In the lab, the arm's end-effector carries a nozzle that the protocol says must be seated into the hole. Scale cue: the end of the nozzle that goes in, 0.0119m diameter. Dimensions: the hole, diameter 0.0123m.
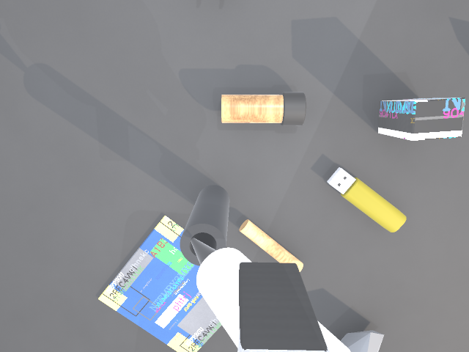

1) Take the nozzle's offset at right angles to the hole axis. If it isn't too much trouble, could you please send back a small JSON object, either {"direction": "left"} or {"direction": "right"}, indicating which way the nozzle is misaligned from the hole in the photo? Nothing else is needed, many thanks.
{"direction": "left"}
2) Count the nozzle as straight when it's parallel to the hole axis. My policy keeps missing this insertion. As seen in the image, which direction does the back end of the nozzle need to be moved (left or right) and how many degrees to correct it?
Left, 27 degrees
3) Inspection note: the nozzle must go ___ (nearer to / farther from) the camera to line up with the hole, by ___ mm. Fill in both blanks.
Farther from, 1.9 mm
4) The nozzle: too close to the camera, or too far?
Too close
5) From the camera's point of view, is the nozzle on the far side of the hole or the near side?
The near side
